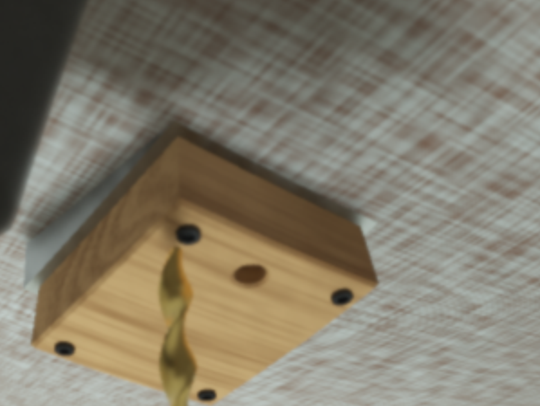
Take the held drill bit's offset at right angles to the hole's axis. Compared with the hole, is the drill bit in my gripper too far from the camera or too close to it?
It's too close to the camera.
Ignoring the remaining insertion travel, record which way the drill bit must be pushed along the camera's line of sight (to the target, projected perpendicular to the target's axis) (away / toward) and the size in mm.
Away, 11.9 mm
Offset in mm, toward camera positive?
11.9 mm
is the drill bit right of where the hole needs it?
no
